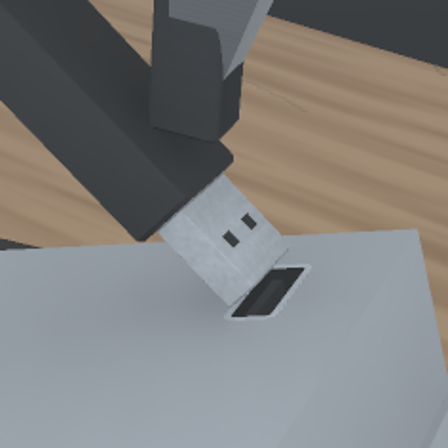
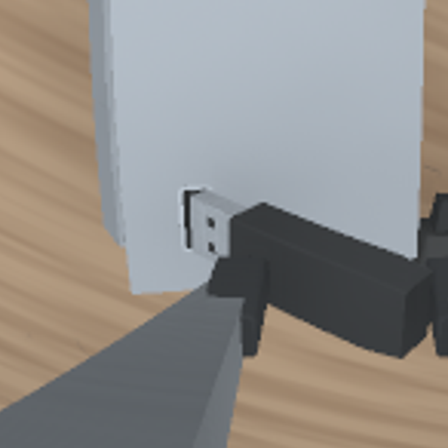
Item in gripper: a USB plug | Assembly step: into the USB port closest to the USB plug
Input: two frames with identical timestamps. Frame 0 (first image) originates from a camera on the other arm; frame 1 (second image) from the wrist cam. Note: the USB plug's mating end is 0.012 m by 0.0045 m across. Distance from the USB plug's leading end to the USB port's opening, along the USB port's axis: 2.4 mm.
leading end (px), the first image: (261, 276)
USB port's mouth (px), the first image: (269, 291)
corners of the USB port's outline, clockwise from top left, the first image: (268, 268), (306, 267), (270, 316), (229, 317)
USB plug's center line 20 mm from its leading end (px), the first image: (140, 149)
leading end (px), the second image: (198, 220)
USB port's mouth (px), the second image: (197, 219)
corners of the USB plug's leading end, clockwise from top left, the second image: (188, 196), (206, 188), (208, 243), (191, 251)
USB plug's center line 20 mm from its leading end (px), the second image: (280, 259)
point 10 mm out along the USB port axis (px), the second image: (205, 242)
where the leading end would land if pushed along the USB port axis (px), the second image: (197, 215)
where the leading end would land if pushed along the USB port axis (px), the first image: (266, 295)
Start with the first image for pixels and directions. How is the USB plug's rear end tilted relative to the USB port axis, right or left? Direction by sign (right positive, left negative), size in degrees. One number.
-29
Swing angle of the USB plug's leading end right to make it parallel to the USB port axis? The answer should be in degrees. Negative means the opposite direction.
-29
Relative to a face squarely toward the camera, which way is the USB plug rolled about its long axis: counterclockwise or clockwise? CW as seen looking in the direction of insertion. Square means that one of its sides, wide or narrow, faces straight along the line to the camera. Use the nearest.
clockwise
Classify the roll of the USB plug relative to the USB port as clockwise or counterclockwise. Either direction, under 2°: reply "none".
none
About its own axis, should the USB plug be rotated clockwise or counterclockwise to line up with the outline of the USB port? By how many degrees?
0°
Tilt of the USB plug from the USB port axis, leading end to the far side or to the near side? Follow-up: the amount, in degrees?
20° to the near side
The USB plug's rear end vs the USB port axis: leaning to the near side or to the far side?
far side
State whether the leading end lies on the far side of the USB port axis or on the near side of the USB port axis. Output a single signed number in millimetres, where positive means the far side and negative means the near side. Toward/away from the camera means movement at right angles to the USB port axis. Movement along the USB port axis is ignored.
-0.8
